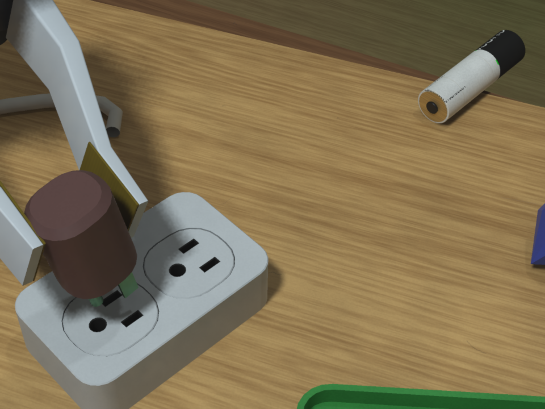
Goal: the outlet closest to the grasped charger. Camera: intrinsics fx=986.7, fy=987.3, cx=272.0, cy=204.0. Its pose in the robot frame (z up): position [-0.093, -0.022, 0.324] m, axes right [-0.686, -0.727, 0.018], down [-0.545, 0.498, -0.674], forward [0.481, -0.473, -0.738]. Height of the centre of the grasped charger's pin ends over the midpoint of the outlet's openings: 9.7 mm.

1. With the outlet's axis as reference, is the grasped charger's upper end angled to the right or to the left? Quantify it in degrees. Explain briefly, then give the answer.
Bottom at (109, 291)
50 mm back along its center line: (69, 208)
If it were straight, that would be at (94, 199)
The difference has a component of 25.4 px to the left
At about 3.1 px/mm, that's 25.4 / 3.1 = 8.2 mm
Its upper end leans asin(8.2 / 50) = 9° that way, so its bottom points to the right
=> 9 deg left

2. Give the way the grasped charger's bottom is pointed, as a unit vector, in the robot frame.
[-0.05, -0.16, -0.99]

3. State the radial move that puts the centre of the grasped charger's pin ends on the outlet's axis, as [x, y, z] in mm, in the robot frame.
[-2.7, 2.9, 0.0]

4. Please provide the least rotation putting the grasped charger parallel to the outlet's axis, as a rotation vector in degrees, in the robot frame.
[9, -3, 0]

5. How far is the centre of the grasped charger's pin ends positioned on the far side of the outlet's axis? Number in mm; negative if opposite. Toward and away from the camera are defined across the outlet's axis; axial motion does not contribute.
3.7

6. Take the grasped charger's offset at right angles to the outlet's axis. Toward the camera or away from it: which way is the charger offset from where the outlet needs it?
Away

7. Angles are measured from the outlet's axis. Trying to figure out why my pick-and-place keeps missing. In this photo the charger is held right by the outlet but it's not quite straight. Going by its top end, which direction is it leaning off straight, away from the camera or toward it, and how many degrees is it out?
Toward the camera, 2°

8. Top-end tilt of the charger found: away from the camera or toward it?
The top end is tilted 2° toward the camera.

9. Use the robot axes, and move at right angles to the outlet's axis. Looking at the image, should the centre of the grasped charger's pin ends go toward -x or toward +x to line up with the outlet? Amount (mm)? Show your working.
Move to the right ≈ -1.2 mm, along [-0.49, -0.87, 0.00]
Move further from the camera ≈ -3.7 mm, along [0.87, -0.49, 0.00]
x: -1.2 × -0.49 + -3.7 × 0.87 = -2.6 mm
=> 2.6 mm -x

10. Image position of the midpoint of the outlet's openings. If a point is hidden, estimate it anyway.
(110, 316)

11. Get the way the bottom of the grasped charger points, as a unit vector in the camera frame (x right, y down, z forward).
[0.13, 0.62, 0.78]

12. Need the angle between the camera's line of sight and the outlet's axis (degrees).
37

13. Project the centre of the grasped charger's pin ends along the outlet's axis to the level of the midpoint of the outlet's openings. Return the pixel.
(112, 307)

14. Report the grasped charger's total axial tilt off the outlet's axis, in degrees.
10
